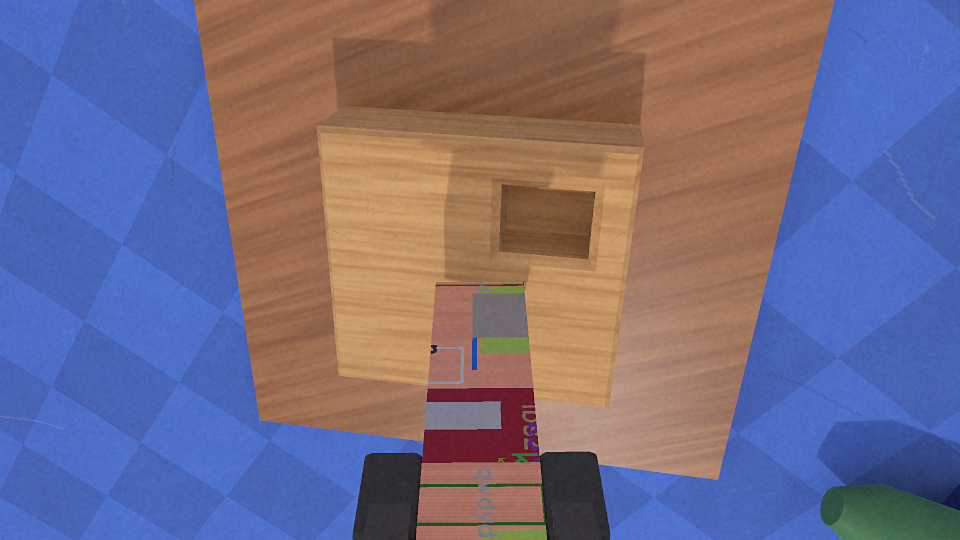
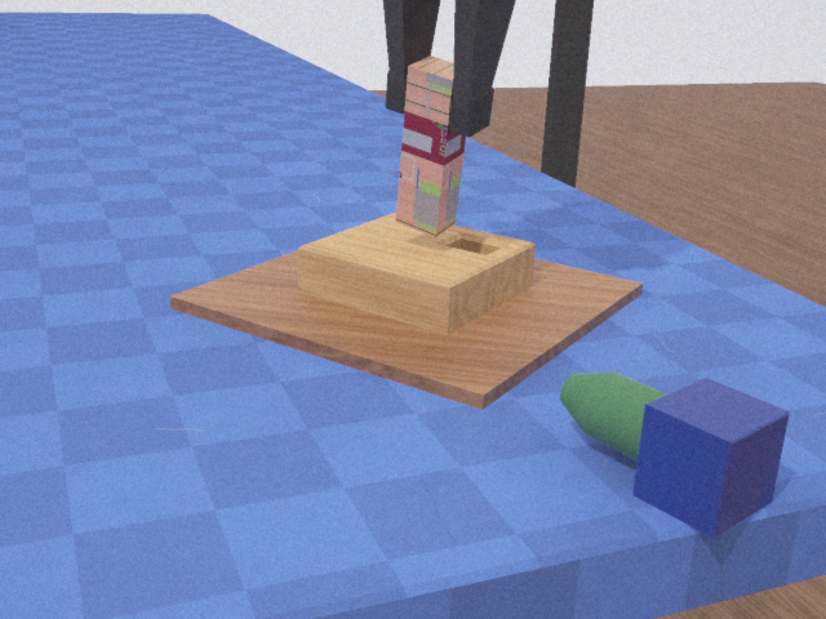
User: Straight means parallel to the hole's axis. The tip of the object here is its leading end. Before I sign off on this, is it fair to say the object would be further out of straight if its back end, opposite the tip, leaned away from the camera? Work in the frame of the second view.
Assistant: No

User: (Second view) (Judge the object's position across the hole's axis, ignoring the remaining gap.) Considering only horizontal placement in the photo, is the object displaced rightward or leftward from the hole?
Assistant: It's displaced leftward.

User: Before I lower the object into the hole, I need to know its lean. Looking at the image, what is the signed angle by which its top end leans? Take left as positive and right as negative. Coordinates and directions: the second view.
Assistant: -3°

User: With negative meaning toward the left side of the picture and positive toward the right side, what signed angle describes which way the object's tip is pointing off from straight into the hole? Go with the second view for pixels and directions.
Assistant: -3°

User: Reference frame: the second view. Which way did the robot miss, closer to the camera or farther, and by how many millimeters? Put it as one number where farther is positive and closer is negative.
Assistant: -8.3 mm

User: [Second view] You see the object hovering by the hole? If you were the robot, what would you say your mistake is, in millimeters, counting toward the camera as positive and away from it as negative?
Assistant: +8.3 mm

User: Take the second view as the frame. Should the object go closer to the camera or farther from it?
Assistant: Farther
